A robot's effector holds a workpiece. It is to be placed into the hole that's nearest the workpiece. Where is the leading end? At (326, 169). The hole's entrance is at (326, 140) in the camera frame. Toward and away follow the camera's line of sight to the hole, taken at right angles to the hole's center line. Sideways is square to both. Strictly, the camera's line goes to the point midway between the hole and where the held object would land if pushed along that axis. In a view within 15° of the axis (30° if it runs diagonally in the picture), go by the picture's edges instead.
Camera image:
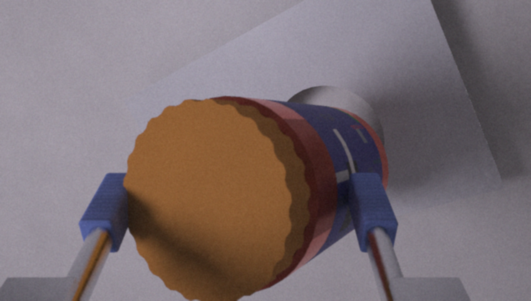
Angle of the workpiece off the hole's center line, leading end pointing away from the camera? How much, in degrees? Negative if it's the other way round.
13
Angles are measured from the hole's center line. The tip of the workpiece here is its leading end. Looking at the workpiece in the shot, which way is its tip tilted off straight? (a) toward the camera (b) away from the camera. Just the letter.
b
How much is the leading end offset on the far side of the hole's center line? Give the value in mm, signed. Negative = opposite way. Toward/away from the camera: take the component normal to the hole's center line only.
-6.3
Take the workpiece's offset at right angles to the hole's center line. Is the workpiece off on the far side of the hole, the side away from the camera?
No
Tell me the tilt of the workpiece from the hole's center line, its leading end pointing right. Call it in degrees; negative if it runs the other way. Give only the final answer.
16
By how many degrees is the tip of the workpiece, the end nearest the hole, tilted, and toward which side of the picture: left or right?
16° to the right
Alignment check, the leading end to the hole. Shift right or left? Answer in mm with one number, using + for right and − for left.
-7.2
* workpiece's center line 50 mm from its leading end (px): (280, 181)
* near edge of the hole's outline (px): (353, 92)
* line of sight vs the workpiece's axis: 21°
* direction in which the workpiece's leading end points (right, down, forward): [0.47, -0.05, 0.88]
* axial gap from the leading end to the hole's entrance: 43.5 mm
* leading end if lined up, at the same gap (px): (307, 172)
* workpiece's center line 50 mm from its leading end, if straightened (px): (297, 224)
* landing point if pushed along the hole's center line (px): (342, 137)
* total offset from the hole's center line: 9.5 mm
